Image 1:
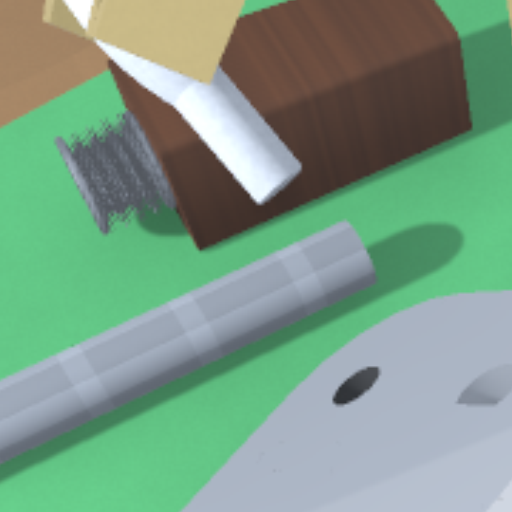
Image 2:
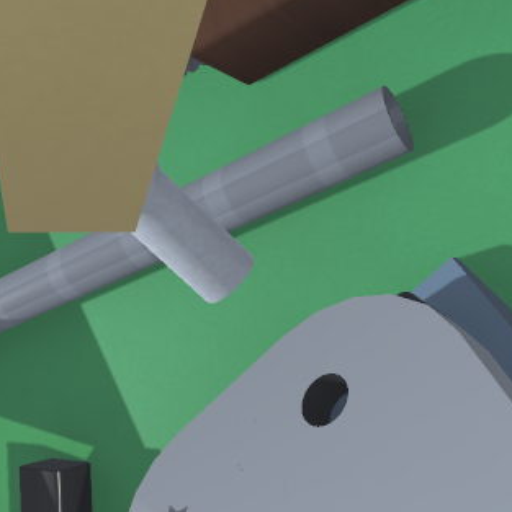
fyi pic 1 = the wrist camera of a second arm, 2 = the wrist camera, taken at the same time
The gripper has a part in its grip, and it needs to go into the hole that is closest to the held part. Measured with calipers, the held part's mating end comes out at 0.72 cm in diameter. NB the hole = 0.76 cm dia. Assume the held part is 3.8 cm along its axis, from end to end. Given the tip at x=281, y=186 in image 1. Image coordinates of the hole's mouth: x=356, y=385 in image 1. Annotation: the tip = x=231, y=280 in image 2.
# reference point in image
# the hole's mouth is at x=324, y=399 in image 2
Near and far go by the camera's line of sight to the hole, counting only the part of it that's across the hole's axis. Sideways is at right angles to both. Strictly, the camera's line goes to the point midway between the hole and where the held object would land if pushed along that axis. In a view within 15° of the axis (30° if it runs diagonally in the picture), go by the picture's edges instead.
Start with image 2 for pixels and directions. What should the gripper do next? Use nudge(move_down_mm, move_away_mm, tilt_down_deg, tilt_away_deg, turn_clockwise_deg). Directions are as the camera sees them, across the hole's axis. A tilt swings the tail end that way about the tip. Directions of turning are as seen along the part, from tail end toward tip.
nudge(7.0, 4.7, 12, -15, 0)
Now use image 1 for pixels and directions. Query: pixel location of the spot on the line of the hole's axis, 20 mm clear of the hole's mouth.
x=258, y=263
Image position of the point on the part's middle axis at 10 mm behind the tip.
x=223, y=117
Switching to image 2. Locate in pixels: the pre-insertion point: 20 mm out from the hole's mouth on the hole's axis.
x=212, y=338
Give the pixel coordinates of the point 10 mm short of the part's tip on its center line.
x=167, y=221
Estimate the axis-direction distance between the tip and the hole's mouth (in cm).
2.50
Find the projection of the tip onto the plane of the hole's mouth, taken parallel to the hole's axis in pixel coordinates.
x=377, y=366
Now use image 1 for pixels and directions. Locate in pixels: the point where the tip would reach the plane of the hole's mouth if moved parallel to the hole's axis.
x=399, y=343
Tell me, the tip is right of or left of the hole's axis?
Right
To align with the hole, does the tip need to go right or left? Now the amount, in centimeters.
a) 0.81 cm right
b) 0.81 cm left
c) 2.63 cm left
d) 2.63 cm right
b
